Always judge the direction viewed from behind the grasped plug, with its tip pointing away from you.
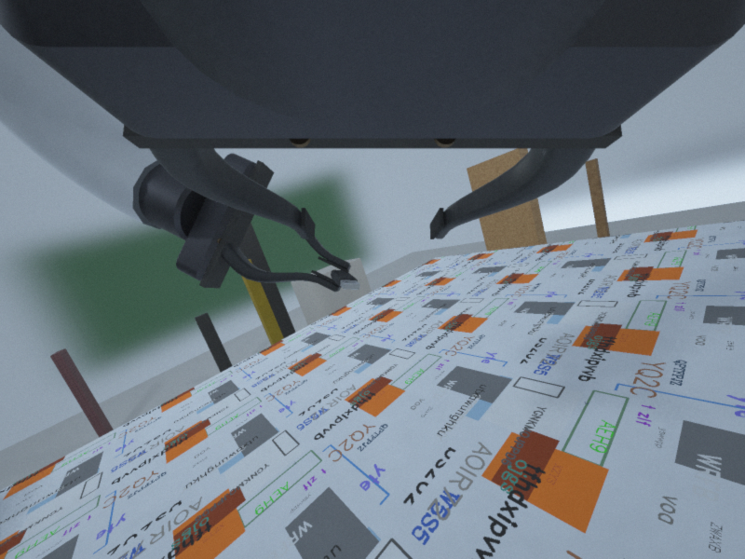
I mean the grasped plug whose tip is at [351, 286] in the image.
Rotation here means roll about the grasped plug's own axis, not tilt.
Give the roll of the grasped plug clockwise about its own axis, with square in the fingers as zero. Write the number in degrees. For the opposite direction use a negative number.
21
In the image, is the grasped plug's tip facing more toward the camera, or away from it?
toward
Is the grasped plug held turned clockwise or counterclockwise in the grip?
clockwise
